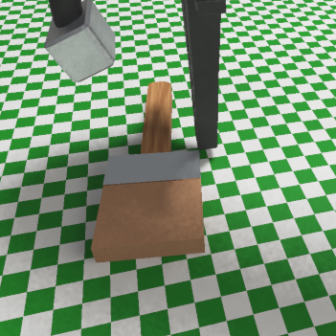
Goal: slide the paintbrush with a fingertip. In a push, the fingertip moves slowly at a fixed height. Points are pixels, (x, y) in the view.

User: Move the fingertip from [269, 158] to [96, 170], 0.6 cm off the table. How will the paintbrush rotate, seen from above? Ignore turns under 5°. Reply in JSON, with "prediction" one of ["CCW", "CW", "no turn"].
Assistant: {"prediction": "CCW"}
